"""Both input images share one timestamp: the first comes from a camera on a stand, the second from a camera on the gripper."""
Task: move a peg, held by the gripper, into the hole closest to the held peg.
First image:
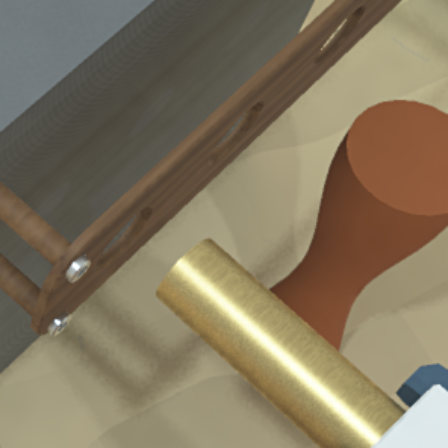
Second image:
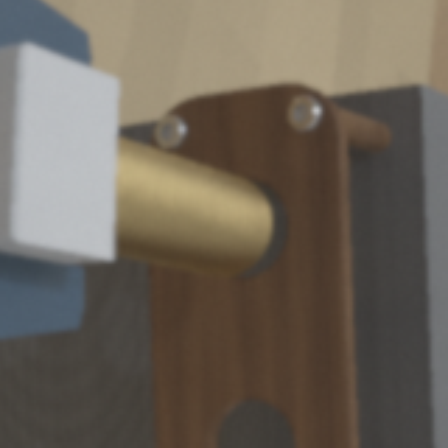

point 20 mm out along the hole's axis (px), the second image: (169, 217)
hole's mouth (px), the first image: (123, 239)
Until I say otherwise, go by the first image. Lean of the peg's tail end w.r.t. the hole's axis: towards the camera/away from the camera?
towards
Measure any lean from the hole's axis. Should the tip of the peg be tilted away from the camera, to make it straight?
No
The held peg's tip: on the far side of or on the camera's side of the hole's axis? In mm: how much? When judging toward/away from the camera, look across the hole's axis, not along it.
camera's side, 3.4 mm
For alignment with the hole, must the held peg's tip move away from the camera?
yes
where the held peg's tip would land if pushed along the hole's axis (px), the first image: (132, 224)
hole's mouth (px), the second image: (242, 228)
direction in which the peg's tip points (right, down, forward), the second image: [0.33, 0.00, 0.95]
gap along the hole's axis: 12.1 mm
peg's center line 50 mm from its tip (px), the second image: (9, 168)
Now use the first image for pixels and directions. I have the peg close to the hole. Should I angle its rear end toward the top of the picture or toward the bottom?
Top
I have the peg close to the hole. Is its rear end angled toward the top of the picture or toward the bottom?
Bottom
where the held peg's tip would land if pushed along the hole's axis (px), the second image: (268, 233)
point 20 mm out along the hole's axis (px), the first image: (208, 312)
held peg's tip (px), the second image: (227, 227)
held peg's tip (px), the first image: (183, 267)
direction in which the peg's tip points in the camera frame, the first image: [-0.65, -0.63, 0.42]
